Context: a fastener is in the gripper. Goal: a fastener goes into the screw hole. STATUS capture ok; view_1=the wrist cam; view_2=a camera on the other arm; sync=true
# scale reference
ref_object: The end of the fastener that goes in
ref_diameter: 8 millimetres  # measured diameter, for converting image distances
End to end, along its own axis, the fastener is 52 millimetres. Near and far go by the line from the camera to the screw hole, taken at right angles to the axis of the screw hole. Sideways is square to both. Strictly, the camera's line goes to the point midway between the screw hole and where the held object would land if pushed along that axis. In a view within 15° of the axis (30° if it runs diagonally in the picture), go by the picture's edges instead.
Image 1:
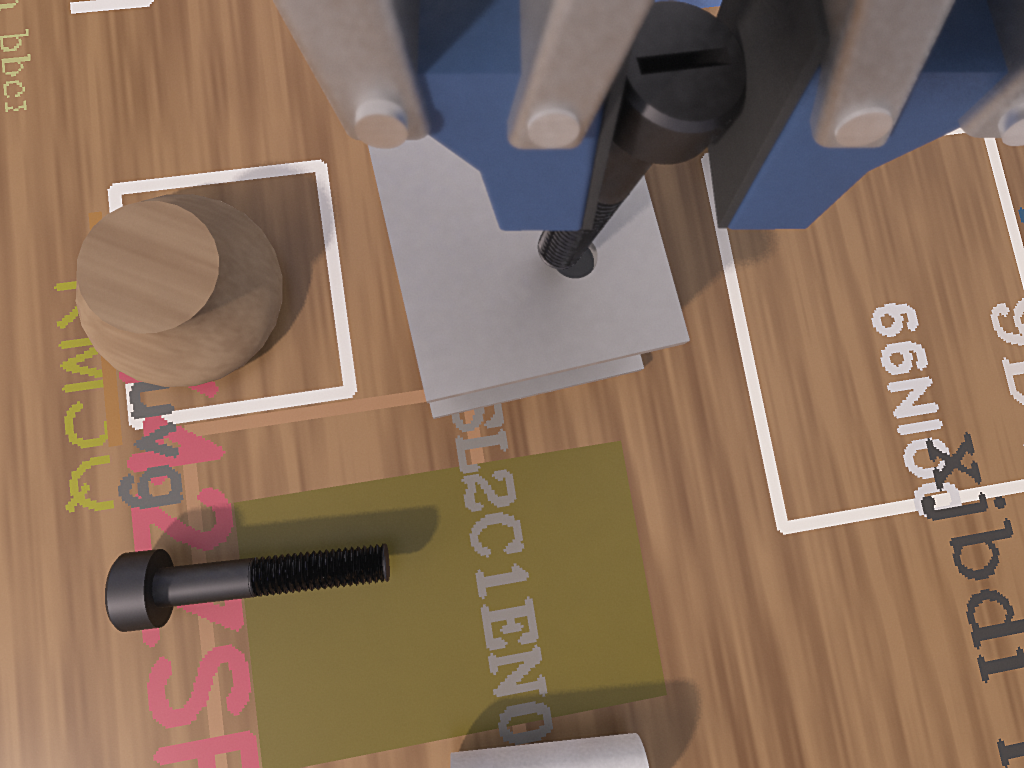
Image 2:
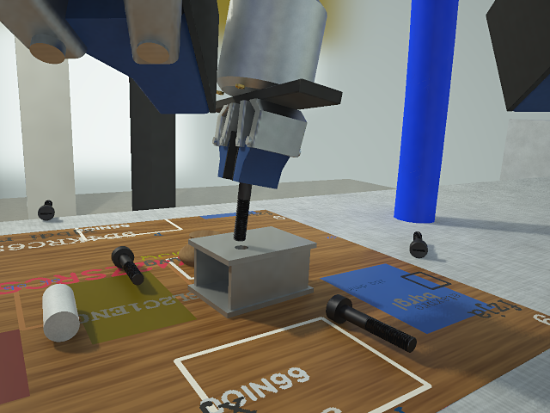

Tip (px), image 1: (558, 249)
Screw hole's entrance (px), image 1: (574, 255)
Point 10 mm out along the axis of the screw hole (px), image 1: (584, 236)
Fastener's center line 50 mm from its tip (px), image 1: (675, 74)
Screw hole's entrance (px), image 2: (241, 247)
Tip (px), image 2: (239, 239)
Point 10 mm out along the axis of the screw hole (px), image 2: (241, 231)
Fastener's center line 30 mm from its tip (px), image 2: (244, 192)
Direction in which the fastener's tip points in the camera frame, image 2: [-0.13, 0.95, 0.28]
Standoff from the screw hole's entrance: 4.3 mm
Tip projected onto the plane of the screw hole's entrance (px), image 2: (239, 245)
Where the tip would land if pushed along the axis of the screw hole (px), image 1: (555, 256)
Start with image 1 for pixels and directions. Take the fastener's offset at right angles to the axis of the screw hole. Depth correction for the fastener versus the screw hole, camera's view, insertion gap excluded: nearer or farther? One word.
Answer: farther
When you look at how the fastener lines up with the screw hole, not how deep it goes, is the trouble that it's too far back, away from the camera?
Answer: No
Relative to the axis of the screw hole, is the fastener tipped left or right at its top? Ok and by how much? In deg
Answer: Right, 4 degrees
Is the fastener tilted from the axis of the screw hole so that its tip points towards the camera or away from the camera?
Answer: Towards
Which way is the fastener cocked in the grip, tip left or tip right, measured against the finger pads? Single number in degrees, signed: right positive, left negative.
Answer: -10
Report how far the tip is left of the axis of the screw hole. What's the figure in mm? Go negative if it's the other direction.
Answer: 3.1
